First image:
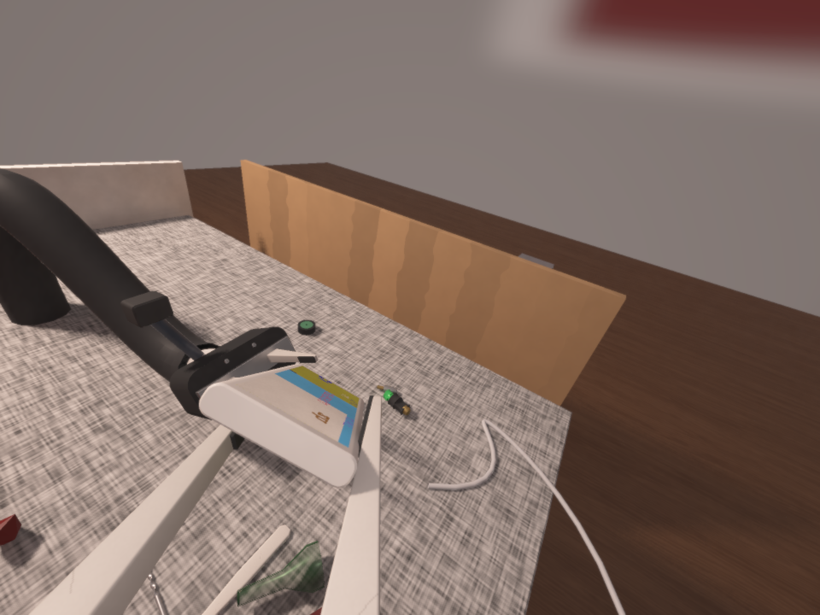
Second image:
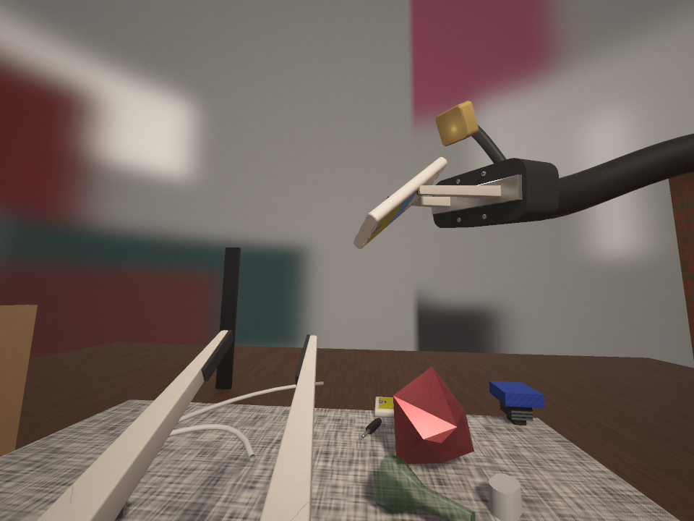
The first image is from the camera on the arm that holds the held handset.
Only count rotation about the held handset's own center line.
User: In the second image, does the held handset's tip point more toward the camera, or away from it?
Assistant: toward

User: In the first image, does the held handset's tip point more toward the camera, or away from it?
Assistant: away

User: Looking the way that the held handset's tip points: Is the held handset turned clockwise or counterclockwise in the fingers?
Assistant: clockwise
